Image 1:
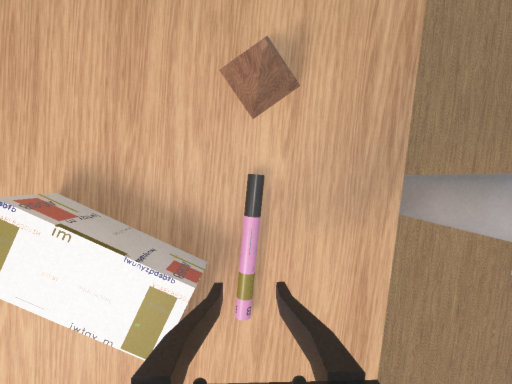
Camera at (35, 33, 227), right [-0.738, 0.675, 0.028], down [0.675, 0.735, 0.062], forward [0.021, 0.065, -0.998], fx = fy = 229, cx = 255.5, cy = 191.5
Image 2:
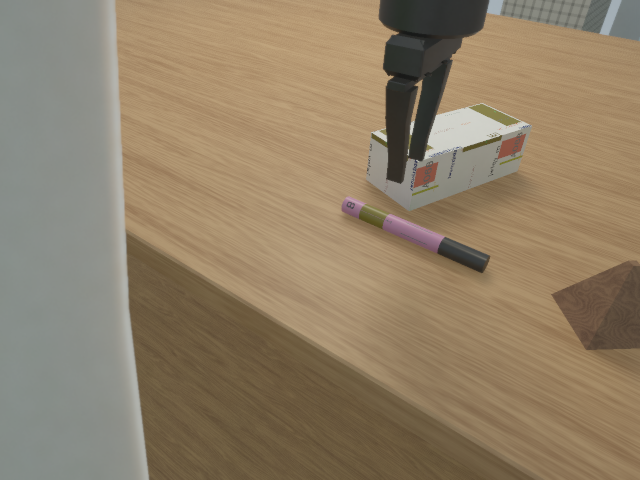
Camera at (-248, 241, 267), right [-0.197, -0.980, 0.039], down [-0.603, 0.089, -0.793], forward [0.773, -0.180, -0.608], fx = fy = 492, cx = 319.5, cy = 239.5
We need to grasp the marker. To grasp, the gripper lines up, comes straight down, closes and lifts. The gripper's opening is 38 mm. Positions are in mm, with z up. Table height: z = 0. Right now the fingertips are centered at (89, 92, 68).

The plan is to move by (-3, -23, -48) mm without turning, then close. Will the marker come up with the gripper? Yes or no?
No

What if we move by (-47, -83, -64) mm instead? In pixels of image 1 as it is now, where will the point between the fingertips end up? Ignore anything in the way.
(227, 165)

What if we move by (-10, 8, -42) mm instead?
(263, 266)
